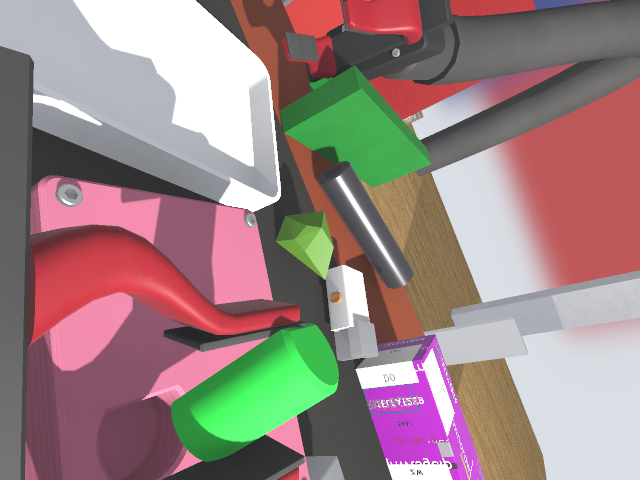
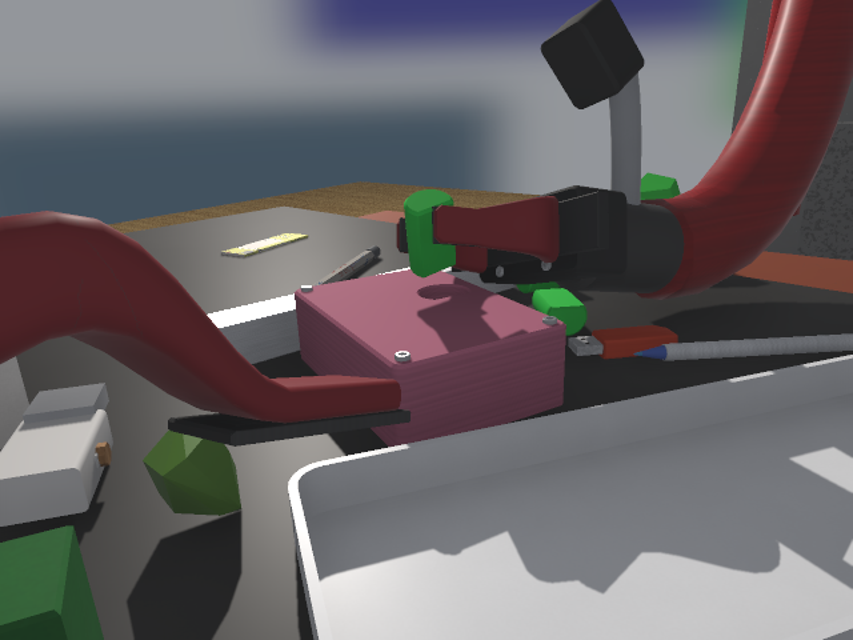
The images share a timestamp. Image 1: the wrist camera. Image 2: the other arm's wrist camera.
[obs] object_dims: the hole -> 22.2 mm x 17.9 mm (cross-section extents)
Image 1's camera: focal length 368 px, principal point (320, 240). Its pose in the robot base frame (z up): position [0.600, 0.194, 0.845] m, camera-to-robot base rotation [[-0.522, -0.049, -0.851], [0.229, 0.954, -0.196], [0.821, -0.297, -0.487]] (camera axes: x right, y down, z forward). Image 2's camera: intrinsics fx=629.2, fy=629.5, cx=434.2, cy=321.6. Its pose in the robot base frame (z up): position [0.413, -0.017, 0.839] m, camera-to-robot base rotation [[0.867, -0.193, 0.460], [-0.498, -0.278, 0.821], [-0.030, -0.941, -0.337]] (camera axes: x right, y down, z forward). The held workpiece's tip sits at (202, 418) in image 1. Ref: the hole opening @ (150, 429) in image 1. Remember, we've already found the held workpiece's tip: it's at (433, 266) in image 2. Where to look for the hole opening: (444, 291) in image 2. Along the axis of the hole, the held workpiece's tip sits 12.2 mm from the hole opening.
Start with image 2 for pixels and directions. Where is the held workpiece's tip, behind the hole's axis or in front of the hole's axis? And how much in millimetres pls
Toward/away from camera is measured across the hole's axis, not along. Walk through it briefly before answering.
Image 2: tip at (433, 266), hole at (444, 291)
Image 1: tip at (202, 418), hole at (150, 429)
Let g be the gap along the axis, d the offset away from image 2's camera, and s the offset to the right in image 2
s ≈ -4.4 mm
In image 2 it looks 10.9 mm out along the axis: 0.96 g + 0.29 d = 10.9
In image 1 it looks -1.5 mm across the axis (down is positive): 0.97 d - 0.23 s = -1.5
Solving: g = 12.1 mm, d = -2.6 mm
Answer: In front, 2.6 mm
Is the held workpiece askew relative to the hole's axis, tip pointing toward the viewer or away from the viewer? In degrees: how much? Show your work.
If it were straight, the held workpiece would be seen about 75° from end-on
It's seen about 53° from end-on
Its back end leans 75 - 53 = 22° toward the viewer, so its tip points away from the viewer
Answer: Away, 22°
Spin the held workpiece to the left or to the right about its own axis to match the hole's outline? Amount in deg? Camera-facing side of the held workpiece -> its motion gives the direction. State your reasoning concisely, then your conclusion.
Across its tip, its midline runs from (415, 273) to (449, 259)
Matched to the hole, that would run from (415, 273) to (450, 259)
So it's rolled about 1° to the right
Answer: Left, 1°
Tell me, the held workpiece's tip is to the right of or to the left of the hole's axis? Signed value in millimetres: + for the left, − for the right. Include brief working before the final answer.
Tip at (433, 266), hole at (444, 291)
Gap along the axis ≈ 12.2 mm
Pushed straight in, it lands at (433, 293)
Its miss has a component of 10.1 px to the left
Scale that way ≈ 2.29 px/mm
Offset = 10.1 / 2.29 = 4.4 mm
Answer: 4.4
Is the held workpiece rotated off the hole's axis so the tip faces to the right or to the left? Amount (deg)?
Right, 2°
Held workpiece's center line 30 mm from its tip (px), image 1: (305, 352)
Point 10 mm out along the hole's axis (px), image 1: (177, 427)
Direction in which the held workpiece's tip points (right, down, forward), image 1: [-0.80, 0.57, 0.21]
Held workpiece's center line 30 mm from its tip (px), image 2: (428, 206)
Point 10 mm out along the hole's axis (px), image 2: (443, 269)
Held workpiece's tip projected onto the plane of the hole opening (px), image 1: (169, 421)
